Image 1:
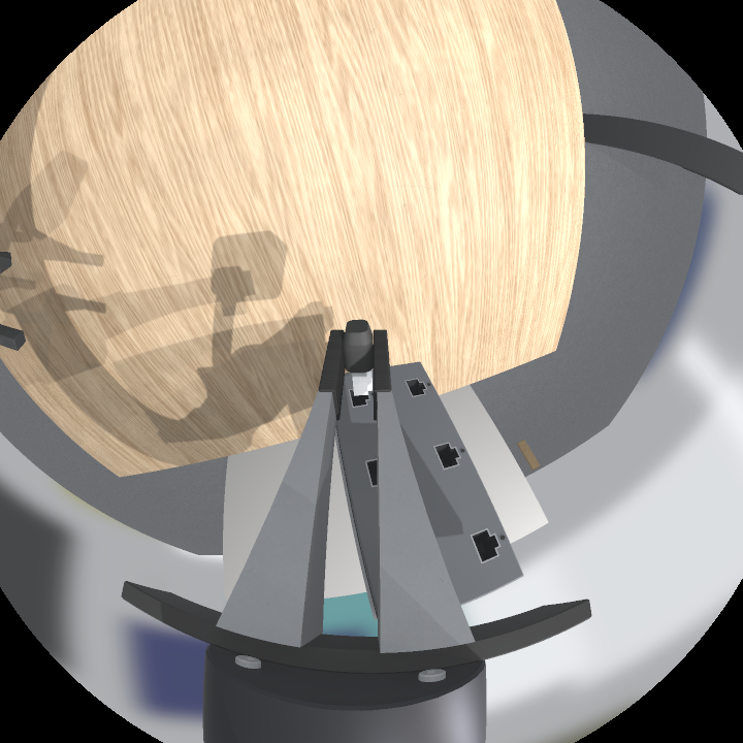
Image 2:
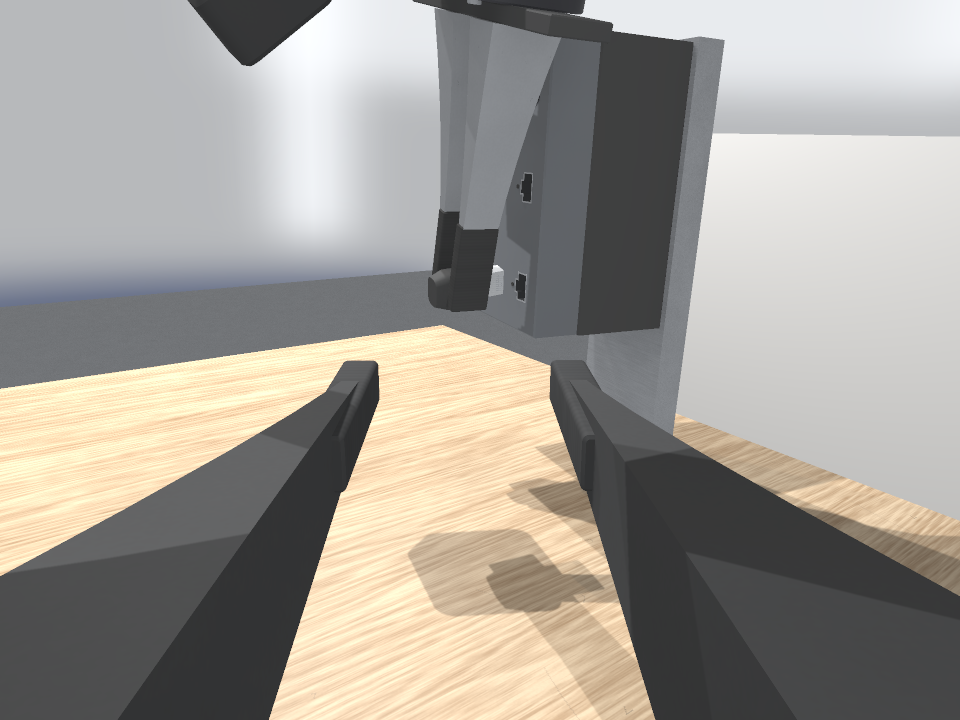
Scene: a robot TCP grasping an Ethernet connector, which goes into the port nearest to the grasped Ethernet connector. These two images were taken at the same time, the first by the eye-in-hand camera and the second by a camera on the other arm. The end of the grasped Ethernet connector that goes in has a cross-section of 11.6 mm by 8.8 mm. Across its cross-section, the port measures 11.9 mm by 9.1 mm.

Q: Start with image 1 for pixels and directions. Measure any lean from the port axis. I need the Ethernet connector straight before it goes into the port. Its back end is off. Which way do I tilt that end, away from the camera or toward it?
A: Toward the camera.

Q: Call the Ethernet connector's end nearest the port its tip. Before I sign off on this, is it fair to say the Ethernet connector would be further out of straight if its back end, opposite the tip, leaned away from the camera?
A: Yes

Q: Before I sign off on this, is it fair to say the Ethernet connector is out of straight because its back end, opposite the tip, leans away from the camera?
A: Yes

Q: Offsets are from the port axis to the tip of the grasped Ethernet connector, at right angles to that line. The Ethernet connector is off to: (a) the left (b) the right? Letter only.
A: b

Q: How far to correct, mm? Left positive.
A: 2.0 mm

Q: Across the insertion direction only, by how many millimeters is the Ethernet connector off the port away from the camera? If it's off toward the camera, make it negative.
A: -3.7 mm

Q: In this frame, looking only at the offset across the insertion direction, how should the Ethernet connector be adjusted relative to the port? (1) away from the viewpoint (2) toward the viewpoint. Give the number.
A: 1

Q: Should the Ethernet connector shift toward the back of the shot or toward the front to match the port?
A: Toward the back

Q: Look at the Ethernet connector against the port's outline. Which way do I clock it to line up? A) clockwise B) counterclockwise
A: B

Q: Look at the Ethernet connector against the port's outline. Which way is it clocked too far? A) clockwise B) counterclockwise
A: A
